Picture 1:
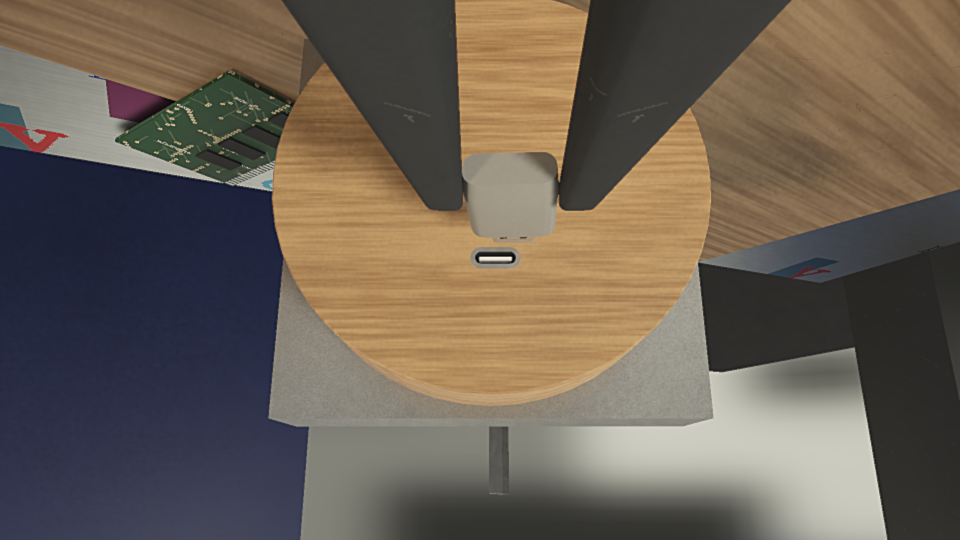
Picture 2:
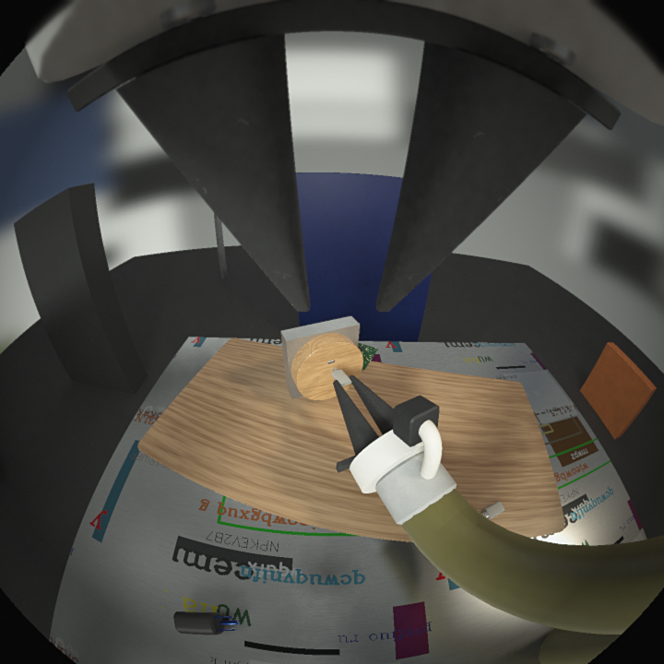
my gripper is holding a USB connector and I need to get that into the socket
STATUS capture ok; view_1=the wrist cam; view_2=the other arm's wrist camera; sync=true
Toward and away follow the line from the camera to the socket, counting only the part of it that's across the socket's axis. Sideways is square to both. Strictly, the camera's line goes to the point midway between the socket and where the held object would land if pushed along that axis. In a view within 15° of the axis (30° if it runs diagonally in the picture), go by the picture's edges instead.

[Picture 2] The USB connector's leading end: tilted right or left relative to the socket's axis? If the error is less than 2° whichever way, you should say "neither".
left
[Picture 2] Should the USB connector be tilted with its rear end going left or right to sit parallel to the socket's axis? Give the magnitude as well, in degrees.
left, 3°
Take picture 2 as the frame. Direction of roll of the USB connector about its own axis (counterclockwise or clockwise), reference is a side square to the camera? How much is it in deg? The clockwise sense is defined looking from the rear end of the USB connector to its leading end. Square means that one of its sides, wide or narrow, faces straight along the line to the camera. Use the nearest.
Unclear from this view: probably between 53° clockwise and 3° clockwise. A closer look or another angle would help.
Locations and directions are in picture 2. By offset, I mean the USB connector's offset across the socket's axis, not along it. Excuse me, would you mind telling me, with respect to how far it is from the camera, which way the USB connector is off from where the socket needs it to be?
Too near the camera
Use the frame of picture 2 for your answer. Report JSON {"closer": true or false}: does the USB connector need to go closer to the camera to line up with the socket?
{"closer": false}
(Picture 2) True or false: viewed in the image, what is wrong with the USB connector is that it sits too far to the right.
False
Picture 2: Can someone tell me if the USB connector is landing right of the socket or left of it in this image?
It's landing left of it.
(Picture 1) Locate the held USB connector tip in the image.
(513, 237)
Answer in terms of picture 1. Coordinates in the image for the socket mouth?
(495, 257)
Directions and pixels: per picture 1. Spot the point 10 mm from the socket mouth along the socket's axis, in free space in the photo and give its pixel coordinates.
(496, 241)
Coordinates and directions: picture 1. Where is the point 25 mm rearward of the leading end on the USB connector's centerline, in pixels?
(510, 181)
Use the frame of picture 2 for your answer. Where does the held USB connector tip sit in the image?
(333, 368)
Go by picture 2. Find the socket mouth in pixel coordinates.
(331, 362)
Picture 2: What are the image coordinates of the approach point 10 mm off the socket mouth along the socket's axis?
(334, 366)
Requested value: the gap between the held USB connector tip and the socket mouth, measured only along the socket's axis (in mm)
13.7 mm
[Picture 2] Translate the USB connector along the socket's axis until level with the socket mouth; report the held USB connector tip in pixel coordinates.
(328, 362)
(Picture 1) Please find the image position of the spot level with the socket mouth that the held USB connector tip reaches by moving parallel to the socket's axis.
(510, 259)
